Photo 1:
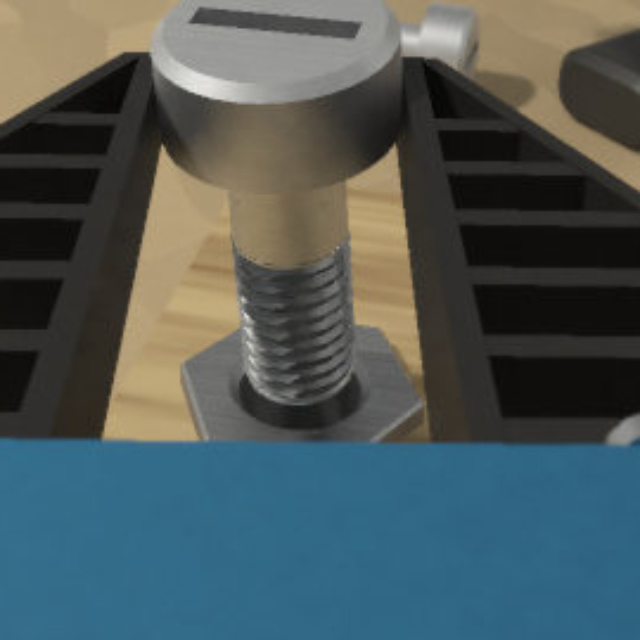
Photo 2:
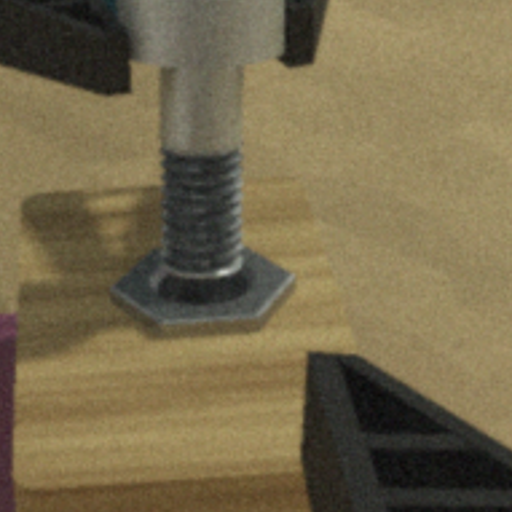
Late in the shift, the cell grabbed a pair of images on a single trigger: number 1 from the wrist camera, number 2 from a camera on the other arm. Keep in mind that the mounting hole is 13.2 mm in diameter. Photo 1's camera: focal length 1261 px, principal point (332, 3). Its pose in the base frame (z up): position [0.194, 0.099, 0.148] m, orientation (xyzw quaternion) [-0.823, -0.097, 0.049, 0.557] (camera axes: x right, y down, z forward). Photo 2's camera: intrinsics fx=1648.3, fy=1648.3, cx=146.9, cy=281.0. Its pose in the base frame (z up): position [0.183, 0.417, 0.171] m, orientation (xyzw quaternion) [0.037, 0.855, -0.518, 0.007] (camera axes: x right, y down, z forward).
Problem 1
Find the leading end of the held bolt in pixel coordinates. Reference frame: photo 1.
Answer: (300, 366)
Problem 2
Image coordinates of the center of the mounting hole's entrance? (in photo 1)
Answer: (300, 381)
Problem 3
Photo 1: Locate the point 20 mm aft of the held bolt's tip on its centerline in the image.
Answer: (289, 217)
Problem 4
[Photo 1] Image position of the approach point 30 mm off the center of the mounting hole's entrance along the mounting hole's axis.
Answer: (305, 132)
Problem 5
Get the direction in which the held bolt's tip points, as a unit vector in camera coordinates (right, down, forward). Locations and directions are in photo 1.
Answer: [0.04, 0.87, 0.48]
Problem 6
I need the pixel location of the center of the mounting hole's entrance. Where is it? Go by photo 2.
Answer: (202, 279)
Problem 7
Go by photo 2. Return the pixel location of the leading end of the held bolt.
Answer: (201, 266)
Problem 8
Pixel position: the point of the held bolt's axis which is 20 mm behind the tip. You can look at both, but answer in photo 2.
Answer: (201, 131)
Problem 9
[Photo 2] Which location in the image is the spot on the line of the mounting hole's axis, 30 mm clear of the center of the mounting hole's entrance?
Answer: (195, 84)
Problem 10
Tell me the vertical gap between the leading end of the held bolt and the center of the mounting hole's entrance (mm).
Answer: 2.1
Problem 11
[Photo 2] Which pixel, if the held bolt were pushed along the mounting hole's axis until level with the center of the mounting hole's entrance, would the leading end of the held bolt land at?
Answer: (202, 279)
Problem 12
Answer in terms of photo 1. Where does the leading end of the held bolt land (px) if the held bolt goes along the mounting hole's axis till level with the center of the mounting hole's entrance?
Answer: (300, 382)
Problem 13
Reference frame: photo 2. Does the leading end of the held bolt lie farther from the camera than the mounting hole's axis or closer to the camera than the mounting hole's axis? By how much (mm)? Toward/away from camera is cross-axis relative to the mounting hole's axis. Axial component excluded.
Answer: 0.1 mm farther
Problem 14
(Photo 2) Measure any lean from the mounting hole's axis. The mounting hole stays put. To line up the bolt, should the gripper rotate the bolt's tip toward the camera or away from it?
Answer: Rotate the tip 8° away from the camera.
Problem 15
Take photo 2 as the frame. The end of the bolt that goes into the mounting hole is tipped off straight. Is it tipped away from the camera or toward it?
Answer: toward
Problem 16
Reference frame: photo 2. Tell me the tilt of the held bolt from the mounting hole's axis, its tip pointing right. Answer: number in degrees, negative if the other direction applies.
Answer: -2
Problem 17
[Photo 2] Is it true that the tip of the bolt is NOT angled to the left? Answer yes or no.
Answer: no
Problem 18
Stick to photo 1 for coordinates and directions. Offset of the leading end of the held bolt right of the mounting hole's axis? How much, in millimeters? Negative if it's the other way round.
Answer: 0.0
